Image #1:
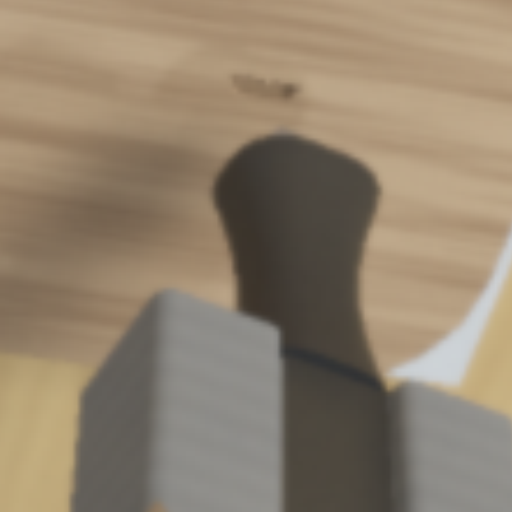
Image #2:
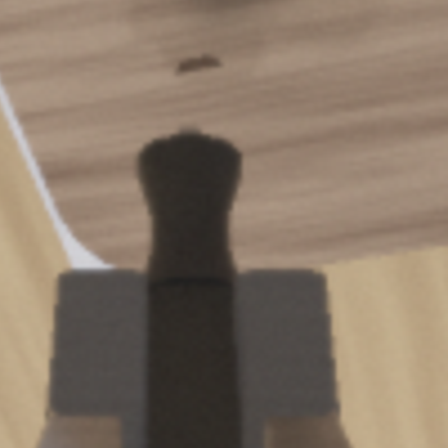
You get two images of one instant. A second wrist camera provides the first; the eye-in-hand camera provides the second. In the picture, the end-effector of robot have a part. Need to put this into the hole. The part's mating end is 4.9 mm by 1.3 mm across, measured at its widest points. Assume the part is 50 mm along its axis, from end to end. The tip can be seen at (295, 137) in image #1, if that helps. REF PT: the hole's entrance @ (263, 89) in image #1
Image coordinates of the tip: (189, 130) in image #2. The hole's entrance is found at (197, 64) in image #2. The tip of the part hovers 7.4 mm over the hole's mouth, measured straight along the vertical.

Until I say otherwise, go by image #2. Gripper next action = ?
Roll the part 15 degrees counterclockwise, as seen from its tail end. Move the part 0.7 mm right and 2.8 mm to the near side. Then guide it straight in.
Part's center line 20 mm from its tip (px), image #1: (298, 353)
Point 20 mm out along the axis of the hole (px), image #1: (271, 292)
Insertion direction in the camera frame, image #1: [-0.03, -0.58, 0.81]
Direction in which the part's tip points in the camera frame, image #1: [0.00, -0.57, 0.82]
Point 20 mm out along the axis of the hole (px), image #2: (194, 198)
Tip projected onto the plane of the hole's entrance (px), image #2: (190, 83)
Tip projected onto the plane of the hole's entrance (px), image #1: (291, 66)

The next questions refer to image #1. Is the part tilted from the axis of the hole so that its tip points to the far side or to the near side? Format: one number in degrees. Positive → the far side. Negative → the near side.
1
